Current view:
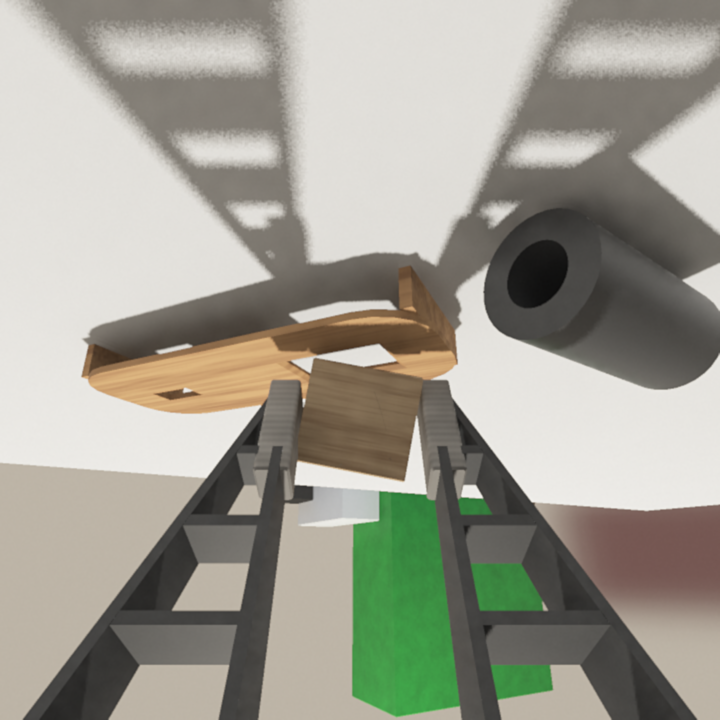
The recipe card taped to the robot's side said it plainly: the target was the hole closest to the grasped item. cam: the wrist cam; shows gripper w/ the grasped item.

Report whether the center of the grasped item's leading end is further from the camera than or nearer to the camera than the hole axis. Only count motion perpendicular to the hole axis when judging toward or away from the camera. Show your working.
Leading end at [368, 368], hole at [342, 365]
Gap along the axis ≈ 5.6 mm
Pushed straight in, it lands at [368, 348]
Its miss has a component of 17.8 px nearer to the camera
Scale that way ≈ 1.45 px/mm
Offset = 17.8 / 1.45 = 12.3 mm
Answer: Nearer

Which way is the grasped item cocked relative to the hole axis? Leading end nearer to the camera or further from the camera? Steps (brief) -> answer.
If it were straight, the grasped item would be seen about 69° from end-on
It's seen about 87° from end-on
Its tail end leans 87 - 69 = 18° further from the camera, so its leading end points nearer to the camera
Answer: Nearer

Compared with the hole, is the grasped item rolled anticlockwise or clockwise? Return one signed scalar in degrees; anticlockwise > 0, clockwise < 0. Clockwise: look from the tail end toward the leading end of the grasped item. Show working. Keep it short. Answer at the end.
Across its leading end, its midline runs from [316, 359] to [420, 378]
Matched to the hole, that would run from [324, 361] to [417, 376]
So it's rolled about 25° clockwise
Answer: -25

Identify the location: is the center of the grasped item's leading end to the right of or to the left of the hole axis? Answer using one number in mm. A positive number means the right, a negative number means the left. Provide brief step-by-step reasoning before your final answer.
Leading end at [368, 368], hole at [342, 365]
Gap along the axis ≈ 5.6 mm
Pushed straight in, it lands at [368, 348]
Its miss has a component of 25.5 px to the right
Scale that way ≈ 3.8 px/mm
Offset = 25.5 / 3.8 = 6.7 mm
Answer: 6.7
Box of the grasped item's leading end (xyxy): [313, 357, 423, 379]
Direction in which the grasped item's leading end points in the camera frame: [0.18, -0.98, 0.06]
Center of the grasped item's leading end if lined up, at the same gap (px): [342, 384]
